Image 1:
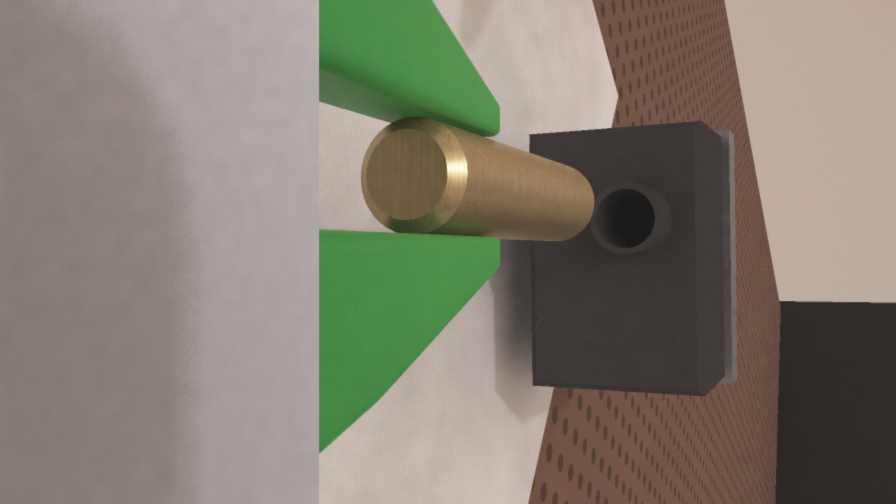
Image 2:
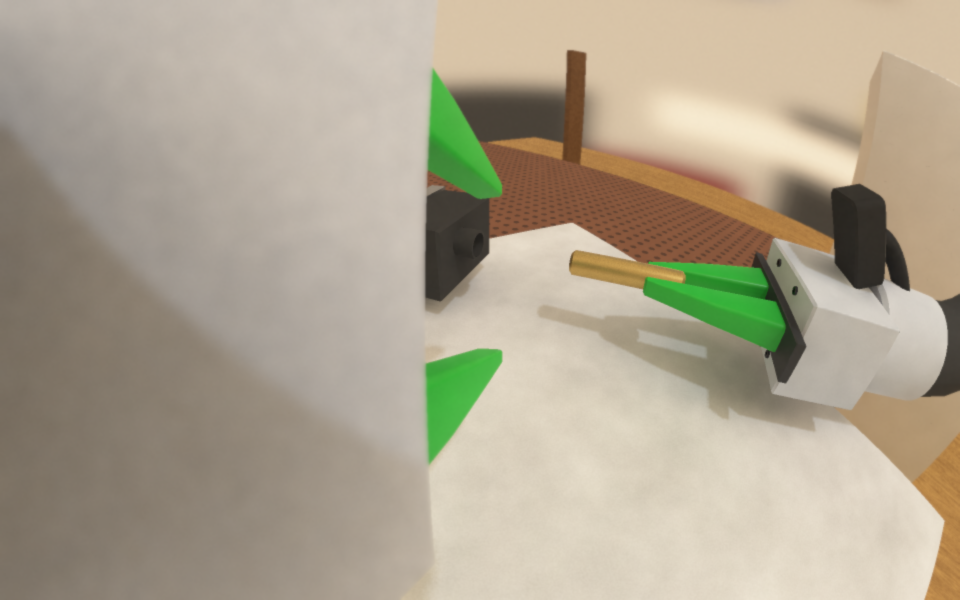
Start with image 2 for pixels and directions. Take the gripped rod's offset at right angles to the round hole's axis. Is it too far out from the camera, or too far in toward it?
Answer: Too far in toward the camera, 2 mm.
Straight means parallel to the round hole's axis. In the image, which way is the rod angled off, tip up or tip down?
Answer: Tip down
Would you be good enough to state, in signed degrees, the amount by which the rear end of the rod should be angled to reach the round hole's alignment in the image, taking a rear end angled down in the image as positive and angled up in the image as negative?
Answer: +1.7°
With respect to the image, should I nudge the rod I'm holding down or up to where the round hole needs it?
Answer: down
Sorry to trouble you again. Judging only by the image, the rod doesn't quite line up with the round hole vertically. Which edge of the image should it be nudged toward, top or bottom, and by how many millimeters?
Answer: Bottom, 1 mm
